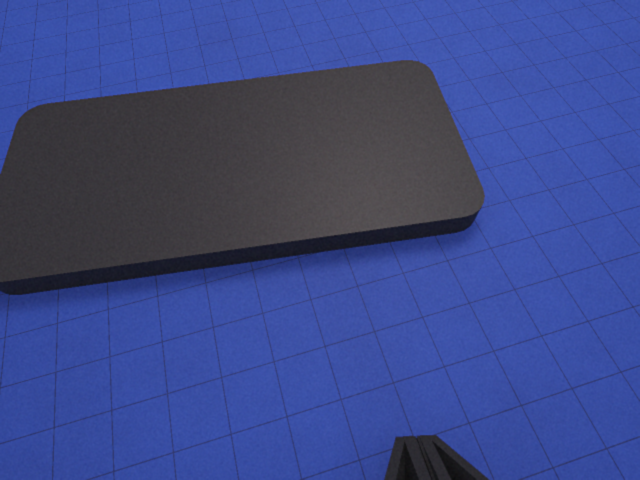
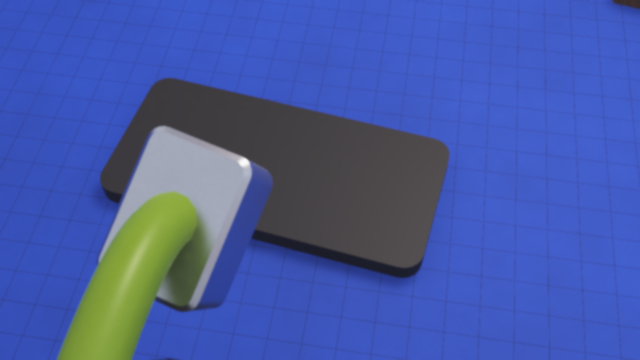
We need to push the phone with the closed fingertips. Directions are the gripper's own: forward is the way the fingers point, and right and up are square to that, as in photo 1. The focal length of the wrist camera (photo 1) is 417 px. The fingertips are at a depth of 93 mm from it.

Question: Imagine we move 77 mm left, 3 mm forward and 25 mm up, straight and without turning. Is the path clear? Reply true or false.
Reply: true

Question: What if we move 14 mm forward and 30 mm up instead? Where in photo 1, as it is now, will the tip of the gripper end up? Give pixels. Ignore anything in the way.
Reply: [401, 307]
